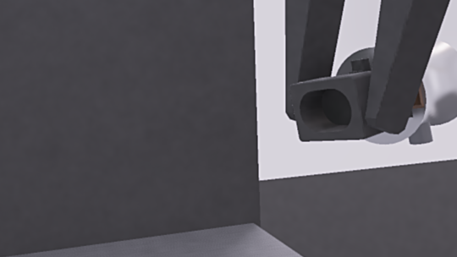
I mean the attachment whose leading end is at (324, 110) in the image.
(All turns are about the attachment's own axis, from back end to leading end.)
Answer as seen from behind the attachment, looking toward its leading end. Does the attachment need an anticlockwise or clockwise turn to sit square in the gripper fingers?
Anticlockwise

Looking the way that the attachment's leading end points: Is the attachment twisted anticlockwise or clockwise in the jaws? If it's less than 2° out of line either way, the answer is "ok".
Clockwise
